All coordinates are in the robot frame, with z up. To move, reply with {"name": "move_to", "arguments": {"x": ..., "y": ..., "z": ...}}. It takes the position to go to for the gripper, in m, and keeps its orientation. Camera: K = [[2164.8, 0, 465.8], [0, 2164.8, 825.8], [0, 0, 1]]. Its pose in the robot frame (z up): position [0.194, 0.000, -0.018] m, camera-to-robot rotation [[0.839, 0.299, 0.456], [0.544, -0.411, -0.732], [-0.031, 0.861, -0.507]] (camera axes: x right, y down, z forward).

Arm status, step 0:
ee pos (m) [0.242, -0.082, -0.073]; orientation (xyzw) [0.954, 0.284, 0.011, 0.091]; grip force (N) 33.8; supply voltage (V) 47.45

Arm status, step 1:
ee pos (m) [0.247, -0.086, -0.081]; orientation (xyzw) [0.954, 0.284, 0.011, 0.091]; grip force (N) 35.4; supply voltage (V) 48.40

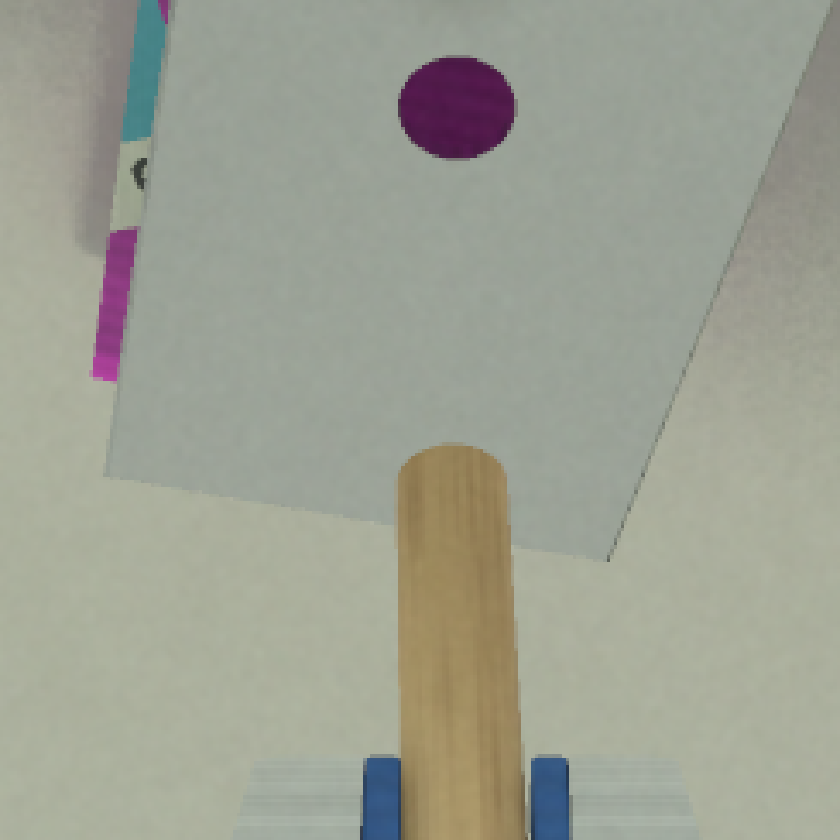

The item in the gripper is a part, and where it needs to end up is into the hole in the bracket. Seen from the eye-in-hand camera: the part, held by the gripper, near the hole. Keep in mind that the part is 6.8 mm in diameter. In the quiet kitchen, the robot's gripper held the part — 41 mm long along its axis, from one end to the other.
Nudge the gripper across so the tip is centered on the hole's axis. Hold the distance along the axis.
{"name": "move_to", "arguments": {"x": 0.244, "y": -0.082, "z": -0.082}}

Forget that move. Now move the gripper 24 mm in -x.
{"name": "move_to", "arguments": {"x": 0.223, "y": -0.086, "z": -0.081}}

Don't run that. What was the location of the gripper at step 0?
[0.242, -0.082, -0.073]
